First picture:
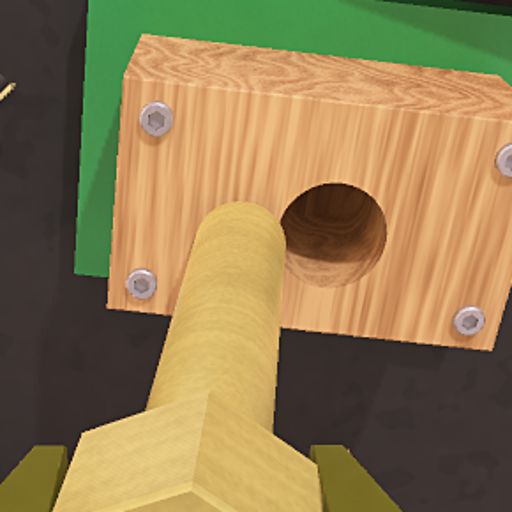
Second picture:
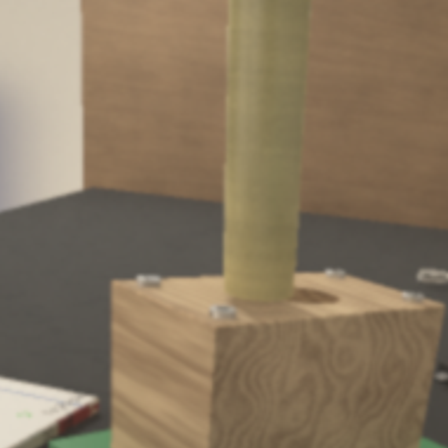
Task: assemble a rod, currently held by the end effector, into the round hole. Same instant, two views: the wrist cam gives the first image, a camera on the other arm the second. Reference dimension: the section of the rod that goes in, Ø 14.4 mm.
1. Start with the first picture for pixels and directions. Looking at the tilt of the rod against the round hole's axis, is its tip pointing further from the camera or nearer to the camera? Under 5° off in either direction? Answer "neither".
neither
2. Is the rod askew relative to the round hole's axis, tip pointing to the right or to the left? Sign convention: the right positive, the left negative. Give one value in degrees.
4.4
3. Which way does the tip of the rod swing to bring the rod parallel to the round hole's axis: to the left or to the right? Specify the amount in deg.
Left, 4.4°
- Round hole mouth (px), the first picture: (331, 237)
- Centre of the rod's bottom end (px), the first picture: (240, 245)
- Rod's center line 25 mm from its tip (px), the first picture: (228, 311)
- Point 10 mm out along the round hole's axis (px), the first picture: (337, 259)
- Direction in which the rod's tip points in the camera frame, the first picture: [0.11, -0.52, 0.85]
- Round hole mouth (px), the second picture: (302, 295)
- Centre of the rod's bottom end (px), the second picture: (258, 291)
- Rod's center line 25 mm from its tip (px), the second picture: (263, 161)
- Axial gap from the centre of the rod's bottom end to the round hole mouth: 2.0 mm
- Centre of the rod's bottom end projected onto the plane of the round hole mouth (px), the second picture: (257, 301)
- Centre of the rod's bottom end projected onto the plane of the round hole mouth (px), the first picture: (240, 241)
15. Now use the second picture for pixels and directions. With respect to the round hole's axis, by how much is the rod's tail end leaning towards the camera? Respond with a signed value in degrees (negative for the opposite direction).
3.8
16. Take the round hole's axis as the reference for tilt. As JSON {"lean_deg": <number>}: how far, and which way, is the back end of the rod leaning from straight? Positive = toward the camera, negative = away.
{"lean_deg": 3.8}
